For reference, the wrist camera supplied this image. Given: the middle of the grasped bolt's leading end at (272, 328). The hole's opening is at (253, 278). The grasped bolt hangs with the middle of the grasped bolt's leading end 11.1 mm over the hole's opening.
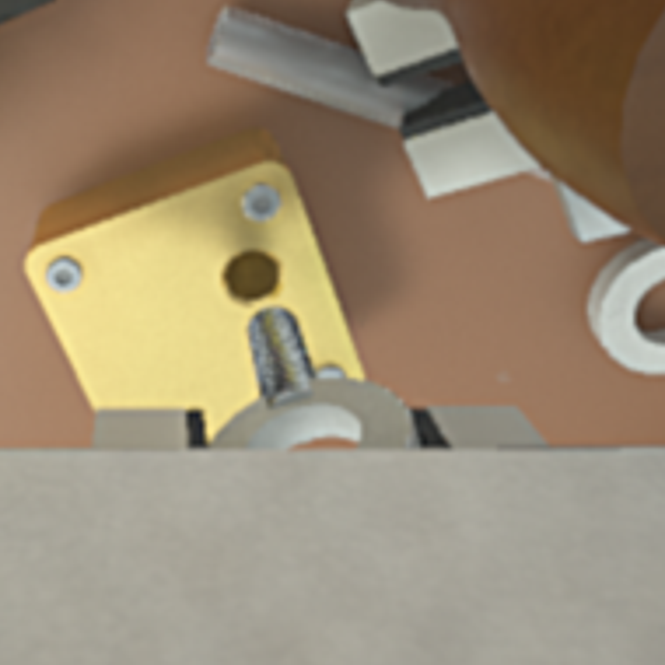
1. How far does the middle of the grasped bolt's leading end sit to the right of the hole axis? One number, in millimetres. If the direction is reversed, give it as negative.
1.0
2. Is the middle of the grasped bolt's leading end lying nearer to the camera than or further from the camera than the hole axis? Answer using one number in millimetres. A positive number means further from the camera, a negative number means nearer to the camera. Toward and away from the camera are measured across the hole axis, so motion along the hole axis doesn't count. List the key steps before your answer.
Leading end at (272, 328), hole at (253, 278)
Gap along the axis ≈ 11.1 mm
Pushed straight in, it lands at (263, 293)
Its miss has a component of 17.7 px further from the camera
Scale that way ≈ 5.71 px/mm
Offset = 17.7 / 5.71 = 3.1 mm
Final answer: 3.1
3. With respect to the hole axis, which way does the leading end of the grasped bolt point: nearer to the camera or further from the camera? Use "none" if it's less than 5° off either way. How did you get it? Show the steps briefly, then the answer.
If it were straight, the grasped bolt would be seen about 30° from end-on
It's seen about 29° from end-on
Its tail end leans 30 - 29 = 1° nearer to the camera, so its leading end points further from the camera
Final answer: none
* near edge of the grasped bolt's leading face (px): (267, 305)
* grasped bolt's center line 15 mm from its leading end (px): (287, 382)
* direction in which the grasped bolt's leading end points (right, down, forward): [0.01, -0.37, 0.93]
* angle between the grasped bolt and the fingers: 6°
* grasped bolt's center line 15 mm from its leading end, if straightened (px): (287, 384)
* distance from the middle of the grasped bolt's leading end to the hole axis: 3.3 mm
